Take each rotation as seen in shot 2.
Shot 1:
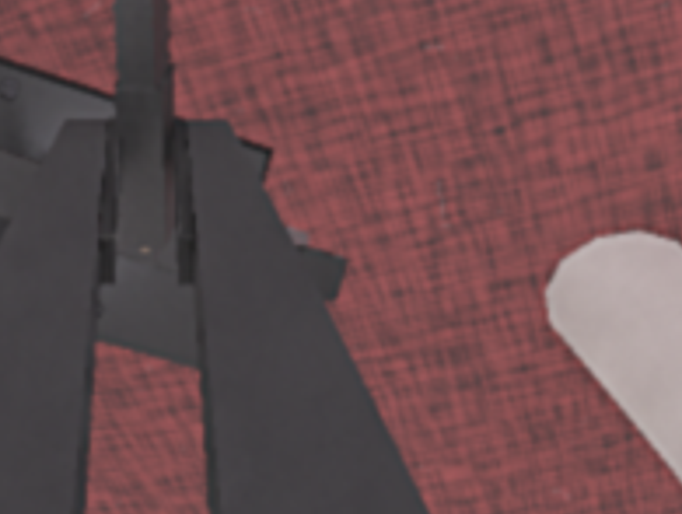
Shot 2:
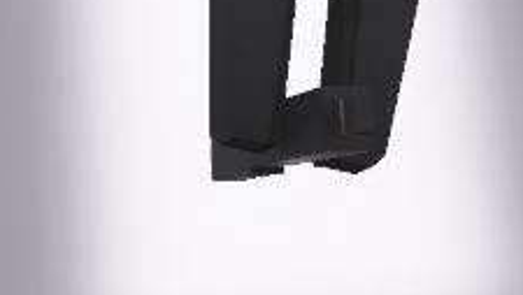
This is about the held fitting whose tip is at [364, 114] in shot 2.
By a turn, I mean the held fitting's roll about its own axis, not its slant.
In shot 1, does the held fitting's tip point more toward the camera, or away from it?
Away
